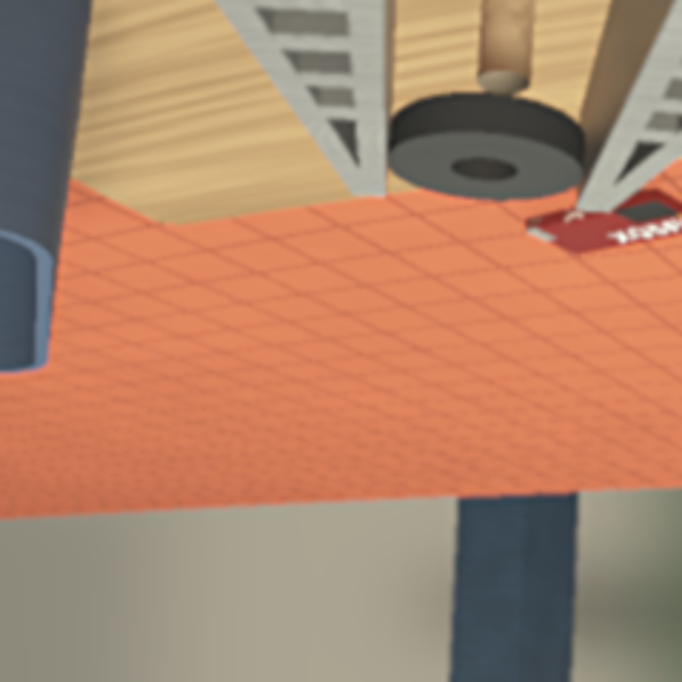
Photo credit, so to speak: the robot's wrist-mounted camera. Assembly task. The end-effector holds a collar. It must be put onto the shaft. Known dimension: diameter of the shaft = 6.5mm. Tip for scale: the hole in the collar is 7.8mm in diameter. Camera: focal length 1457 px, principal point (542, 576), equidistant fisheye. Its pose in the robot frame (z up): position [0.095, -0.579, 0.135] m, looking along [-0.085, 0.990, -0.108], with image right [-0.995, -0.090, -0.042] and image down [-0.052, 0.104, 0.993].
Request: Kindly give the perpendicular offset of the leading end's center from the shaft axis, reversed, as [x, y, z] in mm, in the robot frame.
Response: [-1.6, 2.5, 0.0]

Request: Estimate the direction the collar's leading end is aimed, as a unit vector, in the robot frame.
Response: [-0.02, -0.03, -1.00]
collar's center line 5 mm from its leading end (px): (484, 168)
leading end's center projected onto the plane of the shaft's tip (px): (491, 72)
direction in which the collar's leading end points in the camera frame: [0.07, -0.99, 0.08]

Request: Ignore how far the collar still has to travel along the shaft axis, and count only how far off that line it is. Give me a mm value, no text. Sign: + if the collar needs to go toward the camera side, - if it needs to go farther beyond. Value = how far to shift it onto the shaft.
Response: -2.6
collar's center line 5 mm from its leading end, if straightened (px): (485, 168)

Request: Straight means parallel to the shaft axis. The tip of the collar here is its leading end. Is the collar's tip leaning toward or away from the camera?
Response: It's leaning toward the camera.

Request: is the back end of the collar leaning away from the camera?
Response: yes
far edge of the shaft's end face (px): (503, 94)
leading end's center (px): (487, 128)
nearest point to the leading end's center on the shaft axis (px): (500, 138)

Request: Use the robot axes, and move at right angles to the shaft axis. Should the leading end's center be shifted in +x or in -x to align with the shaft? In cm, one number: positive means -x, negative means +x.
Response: 0.16
